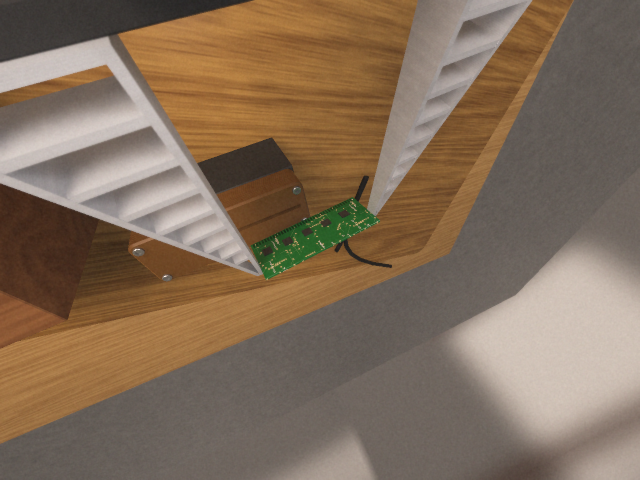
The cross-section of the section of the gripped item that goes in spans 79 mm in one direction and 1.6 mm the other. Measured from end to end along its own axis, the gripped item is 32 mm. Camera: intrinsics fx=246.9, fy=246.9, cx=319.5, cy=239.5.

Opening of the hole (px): (248, 226)
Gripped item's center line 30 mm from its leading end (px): (324, 246)
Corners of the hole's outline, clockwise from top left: (191, 247), (299, 203), (300, 207), (193, 250)
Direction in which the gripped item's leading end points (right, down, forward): [-0.46, -0.58, 0.67]
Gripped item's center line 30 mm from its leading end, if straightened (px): (321, 249)
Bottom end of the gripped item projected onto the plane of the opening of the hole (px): (296, 207)
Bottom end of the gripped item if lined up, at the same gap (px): (253, 241)
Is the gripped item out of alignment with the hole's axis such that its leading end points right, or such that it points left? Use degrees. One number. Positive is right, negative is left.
-4
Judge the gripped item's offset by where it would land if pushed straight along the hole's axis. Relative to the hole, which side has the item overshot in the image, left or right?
Right
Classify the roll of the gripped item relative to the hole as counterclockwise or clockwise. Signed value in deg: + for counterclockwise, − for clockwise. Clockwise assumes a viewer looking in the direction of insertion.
0
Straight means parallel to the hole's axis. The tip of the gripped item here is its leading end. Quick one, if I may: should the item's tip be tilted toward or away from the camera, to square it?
Toward
